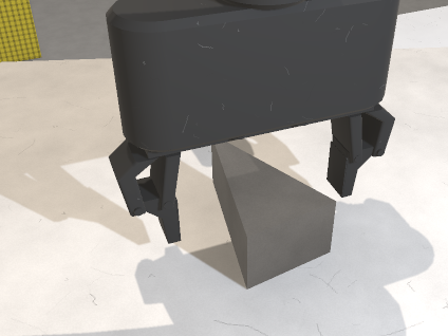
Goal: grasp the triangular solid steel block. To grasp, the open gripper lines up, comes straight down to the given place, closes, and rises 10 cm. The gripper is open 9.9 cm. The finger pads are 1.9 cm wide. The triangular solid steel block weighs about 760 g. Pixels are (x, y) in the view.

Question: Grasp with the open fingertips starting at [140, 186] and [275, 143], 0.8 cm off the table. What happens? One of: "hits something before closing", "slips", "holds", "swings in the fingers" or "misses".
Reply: slips
